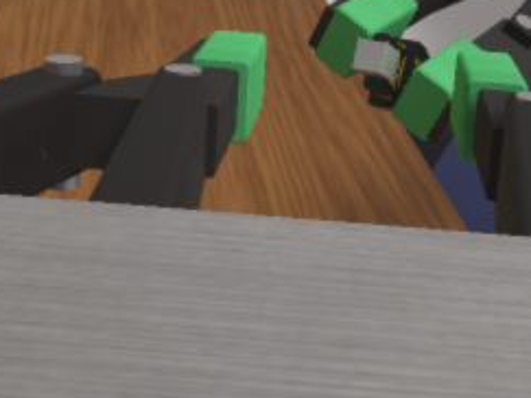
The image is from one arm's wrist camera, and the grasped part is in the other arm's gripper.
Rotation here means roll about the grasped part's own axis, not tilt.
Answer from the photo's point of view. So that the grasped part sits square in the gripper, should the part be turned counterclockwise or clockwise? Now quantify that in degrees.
26.9° clockwise
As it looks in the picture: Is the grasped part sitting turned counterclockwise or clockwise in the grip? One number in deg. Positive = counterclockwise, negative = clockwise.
+26.9
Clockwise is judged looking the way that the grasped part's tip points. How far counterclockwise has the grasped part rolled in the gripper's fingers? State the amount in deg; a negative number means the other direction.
-26.9
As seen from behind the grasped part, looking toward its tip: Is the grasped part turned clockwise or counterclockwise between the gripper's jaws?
Clockwise
